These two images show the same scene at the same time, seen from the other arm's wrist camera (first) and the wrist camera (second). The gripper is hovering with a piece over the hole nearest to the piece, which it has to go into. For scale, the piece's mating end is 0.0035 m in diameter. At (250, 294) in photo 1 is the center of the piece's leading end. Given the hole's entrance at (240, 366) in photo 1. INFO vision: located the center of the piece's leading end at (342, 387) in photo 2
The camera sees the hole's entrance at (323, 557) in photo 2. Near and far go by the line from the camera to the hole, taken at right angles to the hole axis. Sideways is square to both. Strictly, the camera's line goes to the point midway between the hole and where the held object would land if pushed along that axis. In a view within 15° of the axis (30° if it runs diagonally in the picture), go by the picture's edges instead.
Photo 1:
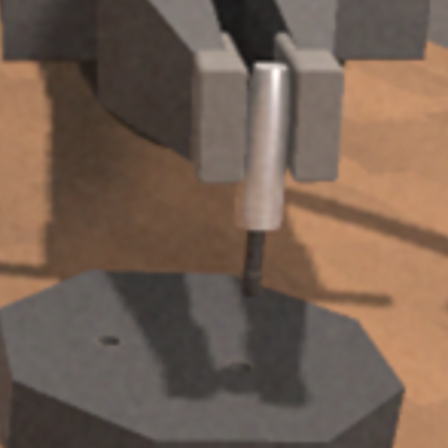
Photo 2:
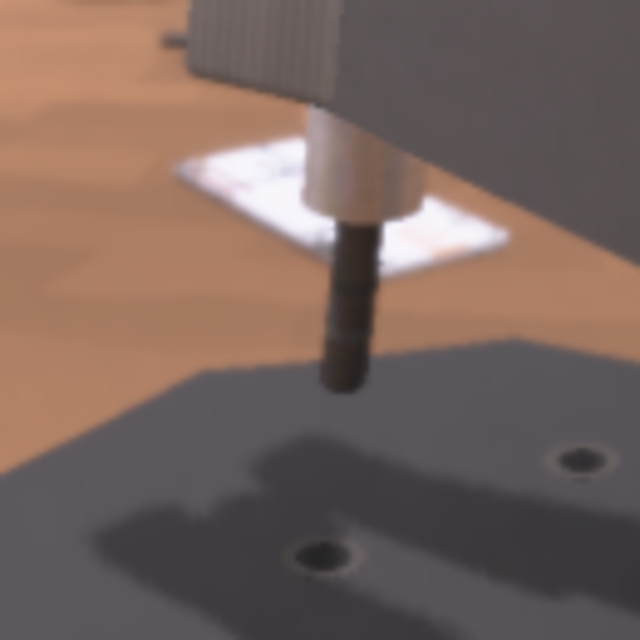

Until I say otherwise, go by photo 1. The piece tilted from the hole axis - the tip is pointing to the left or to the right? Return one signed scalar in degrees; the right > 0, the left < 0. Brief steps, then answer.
Tip at (250, 294)
30 mm back along its center line: (264, 138)
If it were straight, that would be at (274, 141)
The difference has a component of 9.8 px to the left
At about 5.63 px/mm, that's 9.8 / 5.63 = 1.7 mm
Its upper end leans asin(1.7 / 30) = 3° that way, so its tip points to the right
=> 3
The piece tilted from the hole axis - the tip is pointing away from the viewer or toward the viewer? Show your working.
If it were straight, the piece would be seen about 68° from end-on
It's seen about 70° from end-on
Its upper end leans 70 - 68 = 2° away from the viewer, so its tip points toward the viewer
=> Toward
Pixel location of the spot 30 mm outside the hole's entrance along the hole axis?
(262, 219)
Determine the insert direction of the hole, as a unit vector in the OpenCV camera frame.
[-0.11, 0.89, 0.44]
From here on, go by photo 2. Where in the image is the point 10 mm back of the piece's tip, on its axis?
(356, 257)
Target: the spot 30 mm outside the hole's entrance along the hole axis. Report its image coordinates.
(339, 182)
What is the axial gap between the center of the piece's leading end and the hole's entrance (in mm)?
14.6
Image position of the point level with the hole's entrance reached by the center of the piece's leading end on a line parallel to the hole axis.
(331, 560)
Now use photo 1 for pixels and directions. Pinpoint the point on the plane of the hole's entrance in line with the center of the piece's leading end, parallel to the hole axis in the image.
(239, 364)
